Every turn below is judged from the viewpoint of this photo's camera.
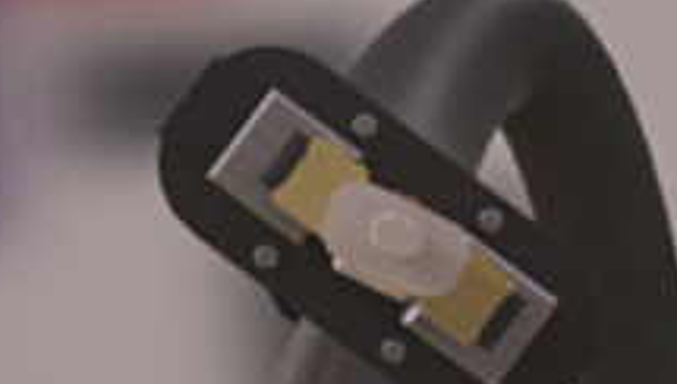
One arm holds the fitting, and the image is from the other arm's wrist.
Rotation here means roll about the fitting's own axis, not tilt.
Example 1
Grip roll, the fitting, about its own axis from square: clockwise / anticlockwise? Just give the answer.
Anticlockwise
